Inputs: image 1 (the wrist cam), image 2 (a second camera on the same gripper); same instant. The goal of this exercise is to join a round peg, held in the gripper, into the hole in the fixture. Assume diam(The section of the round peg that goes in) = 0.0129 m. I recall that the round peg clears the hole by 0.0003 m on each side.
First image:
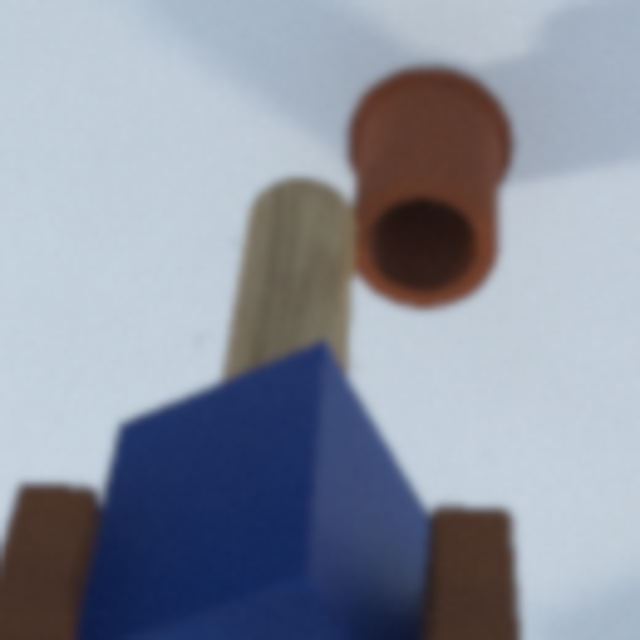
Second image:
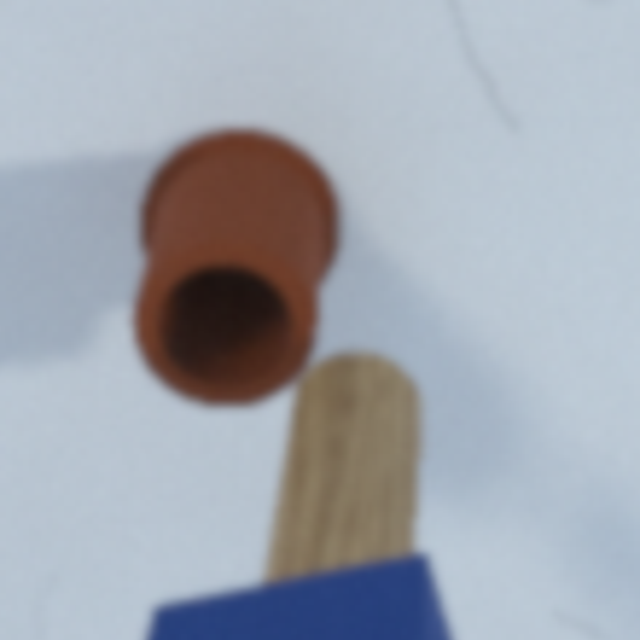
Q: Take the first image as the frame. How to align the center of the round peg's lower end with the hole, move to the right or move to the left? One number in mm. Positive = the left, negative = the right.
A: -14.7

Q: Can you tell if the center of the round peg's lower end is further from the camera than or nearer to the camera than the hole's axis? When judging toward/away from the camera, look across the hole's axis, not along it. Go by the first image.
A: nearer

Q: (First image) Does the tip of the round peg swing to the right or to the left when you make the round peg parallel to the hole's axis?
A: right

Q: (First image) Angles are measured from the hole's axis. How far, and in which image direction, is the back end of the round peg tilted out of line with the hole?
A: 2° to the right

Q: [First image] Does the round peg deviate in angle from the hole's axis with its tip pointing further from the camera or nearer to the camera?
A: further
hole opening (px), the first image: (422, 246)
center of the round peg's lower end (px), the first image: (301, 225)
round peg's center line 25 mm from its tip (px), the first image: (288, 341)
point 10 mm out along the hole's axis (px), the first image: (419, 290)
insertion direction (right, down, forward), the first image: [0.09, -0.61, 0.78]
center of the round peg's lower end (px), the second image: (357, 409)
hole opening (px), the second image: (224, 326)
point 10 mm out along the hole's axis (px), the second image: (218, 371)
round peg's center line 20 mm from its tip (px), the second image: (346, 514)
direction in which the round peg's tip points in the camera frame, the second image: [0.05, -0.60, 0.80]
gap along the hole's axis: 3.8 mm
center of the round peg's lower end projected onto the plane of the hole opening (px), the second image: (357, 391)
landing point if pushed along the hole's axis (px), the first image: (304, 209)

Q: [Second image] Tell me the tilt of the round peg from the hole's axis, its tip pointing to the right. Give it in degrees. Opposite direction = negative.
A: 3

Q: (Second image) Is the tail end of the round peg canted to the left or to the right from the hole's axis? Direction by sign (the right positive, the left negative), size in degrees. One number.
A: -3

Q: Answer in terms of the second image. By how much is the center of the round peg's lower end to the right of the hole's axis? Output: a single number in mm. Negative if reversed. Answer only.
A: 13.7

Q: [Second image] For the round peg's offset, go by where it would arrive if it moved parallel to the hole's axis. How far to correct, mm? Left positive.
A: 13.7 mm
